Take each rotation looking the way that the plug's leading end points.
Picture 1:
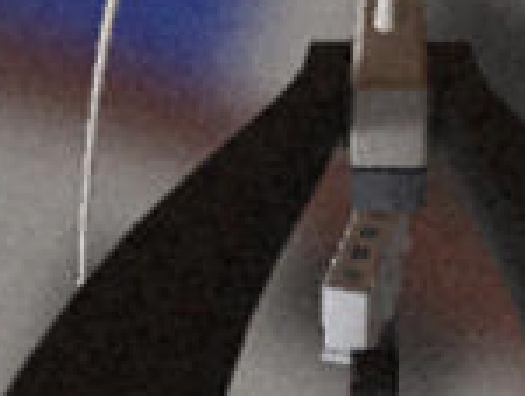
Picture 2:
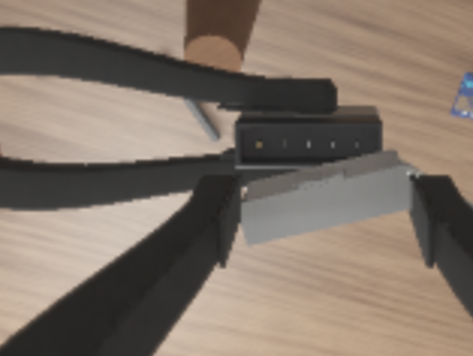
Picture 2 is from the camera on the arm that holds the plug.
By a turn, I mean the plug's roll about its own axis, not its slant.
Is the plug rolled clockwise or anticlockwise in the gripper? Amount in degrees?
anticlockwise, 13°

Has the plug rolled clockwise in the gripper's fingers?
no

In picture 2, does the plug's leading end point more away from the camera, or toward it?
away
